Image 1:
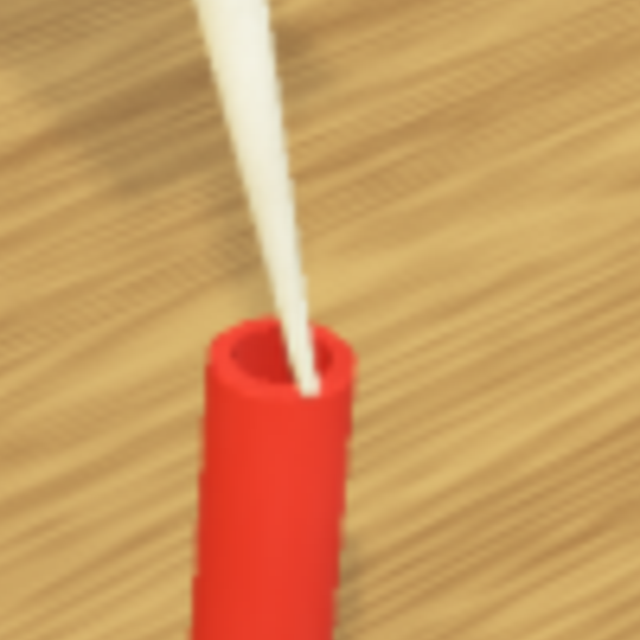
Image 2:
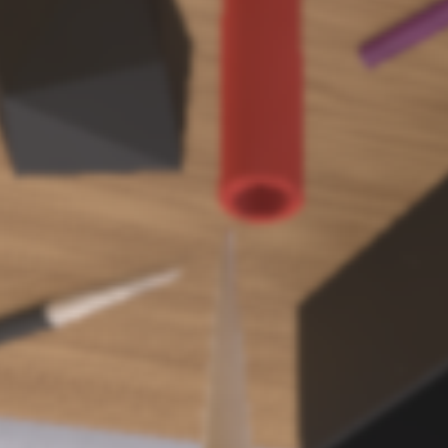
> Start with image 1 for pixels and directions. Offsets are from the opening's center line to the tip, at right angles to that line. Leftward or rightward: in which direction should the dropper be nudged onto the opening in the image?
Leftward
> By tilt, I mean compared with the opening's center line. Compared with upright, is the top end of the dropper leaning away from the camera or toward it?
away
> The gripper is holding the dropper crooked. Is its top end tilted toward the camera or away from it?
away
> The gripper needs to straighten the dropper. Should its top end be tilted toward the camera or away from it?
toward
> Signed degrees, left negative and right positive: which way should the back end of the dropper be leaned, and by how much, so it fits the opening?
+14°
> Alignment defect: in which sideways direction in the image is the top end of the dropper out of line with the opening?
Left
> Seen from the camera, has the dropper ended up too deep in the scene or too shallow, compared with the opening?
Too shallow
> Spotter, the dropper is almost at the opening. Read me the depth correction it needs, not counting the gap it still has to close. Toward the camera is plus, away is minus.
-7.4 mm
